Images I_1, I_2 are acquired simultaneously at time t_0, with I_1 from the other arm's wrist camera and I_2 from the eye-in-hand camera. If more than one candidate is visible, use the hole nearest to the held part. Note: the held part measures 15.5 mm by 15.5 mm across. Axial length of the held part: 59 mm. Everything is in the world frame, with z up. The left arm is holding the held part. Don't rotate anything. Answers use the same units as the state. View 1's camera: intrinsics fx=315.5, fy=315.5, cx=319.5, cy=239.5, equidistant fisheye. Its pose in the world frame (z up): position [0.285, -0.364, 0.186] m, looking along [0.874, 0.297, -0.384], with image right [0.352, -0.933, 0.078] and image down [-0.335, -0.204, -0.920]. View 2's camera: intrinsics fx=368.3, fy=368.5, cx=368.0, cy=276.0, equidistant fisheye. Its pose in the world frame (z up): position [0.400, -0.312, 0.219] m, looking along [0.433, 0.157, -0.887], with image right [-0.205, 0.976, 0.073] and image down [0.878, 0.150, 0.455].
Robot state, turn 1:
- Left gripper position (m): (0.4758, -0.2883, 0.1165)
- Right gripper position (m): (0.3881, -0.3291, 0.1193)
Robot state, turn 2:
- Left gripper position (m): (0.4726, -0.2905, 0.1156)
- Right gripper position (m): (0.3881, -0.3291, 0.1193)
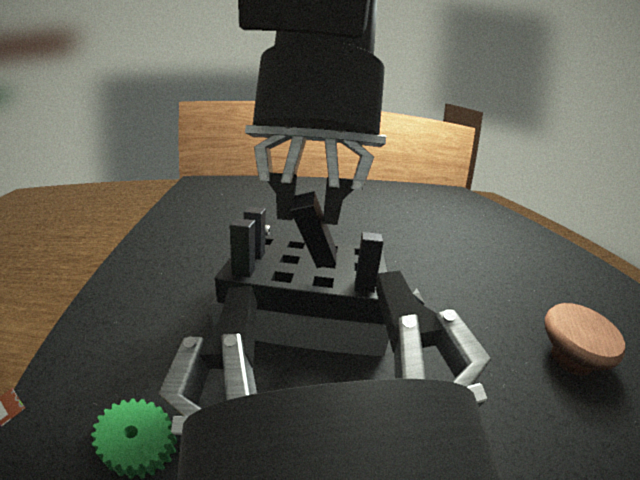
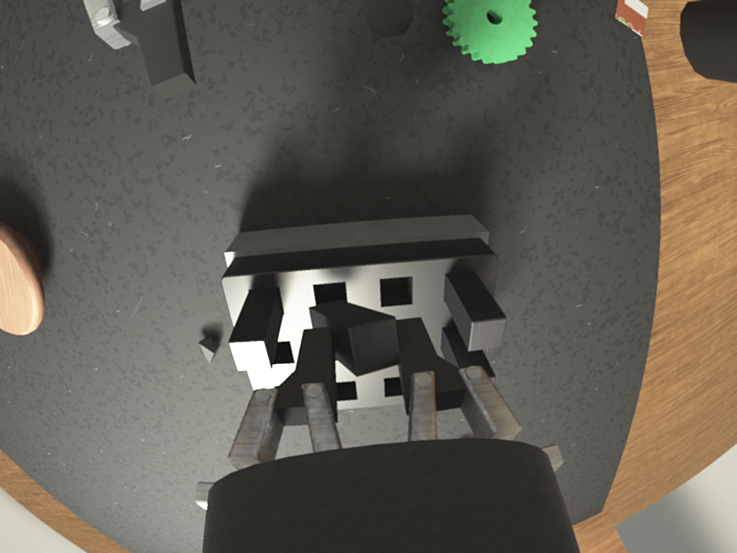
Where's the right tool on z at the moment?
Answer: 0.1193 m
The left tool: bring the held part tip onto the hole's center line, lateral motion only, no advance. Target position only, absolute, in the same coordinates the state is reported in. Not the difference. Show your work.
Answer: Now at (0.4726, -0.2905, 0.1156)
Move by (-0.0003, 0.0011, 0.0000)
x: 0.4726 - 0.0003 = 0.4723
y: -0.2905 + 0.0011 = -0.2894
z: 0.1156 + 0.0000 = 0.1156
Answer: (0.4723, -0.2894, 0.1156)
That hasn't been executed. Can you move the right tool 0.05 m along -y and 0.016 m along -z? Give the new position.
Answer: (0.3881, -0.3791, 0.1033)
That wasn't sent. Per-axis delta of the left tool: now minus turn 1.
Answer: (-0.0032, -0.0022, -0.0009)
